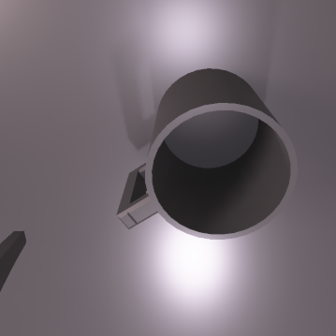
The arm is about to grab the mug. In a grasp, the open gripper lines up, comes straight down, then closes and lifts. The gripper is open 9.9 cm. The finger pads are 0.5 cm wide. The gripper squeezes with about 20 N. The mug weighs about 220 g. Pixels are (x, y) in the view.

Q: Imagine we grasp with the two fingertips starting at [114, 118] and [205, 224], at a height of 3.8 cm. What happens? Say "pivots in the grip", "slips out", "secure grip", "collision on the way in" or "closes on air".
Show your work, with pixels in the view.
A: Way in: clear.
The fingers overlap it by 5.2 cm from their tips.
Width at the pads: 5.2 cm
Once gripped, the pads press on it head-on.
Weight: about 220 g
Center of mass: [205, 146], 3.4 cm horizontally from the middle of where it's gripped
The pads can hold that.
Answer: secure grip
